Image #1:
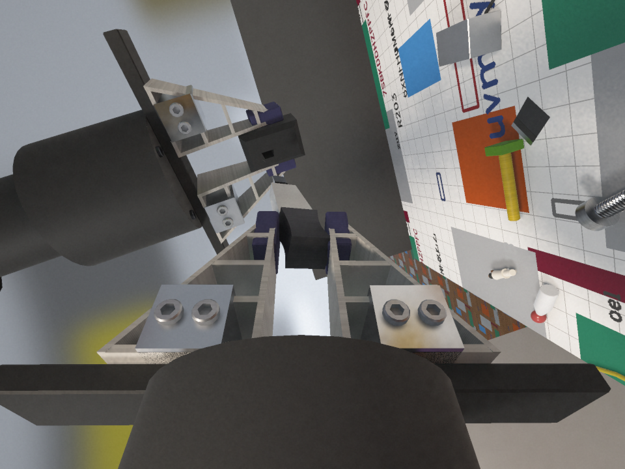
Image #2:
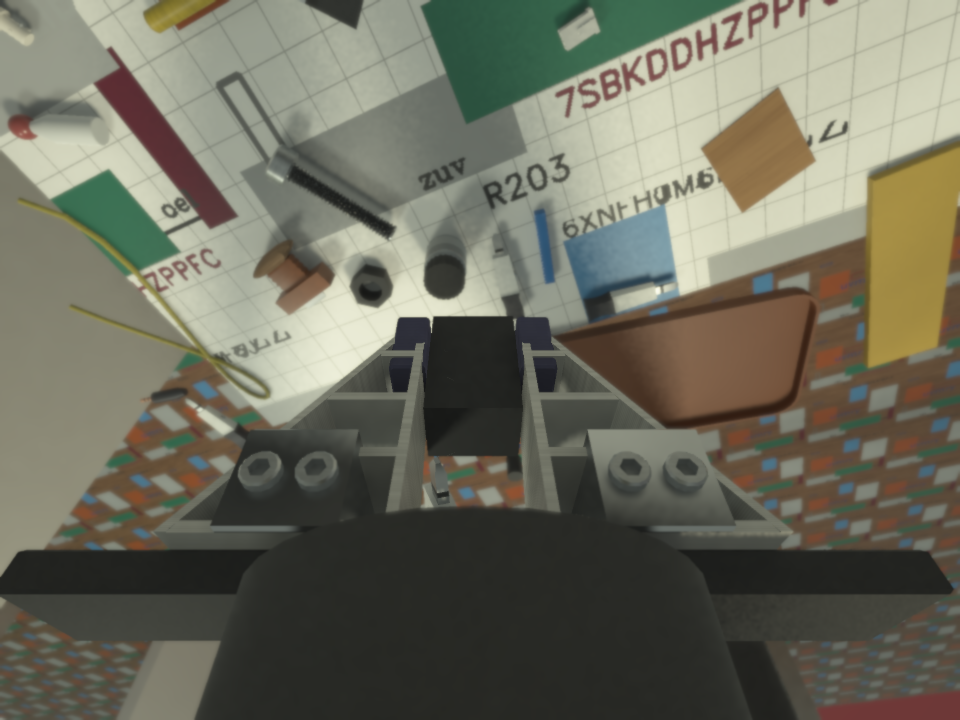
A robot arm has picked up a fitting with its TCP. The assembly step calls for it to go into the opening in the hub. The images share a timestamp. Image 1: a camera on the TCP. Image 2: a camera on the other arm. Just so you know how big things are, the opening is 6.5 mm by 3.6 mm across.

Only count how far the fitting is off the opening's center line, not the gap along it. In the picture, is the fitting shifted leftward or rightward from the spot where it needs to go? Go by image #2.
It's shifted leftward.

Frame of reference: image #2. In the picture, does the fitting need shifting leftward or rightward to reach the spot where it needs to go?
It needs shifting rightward.
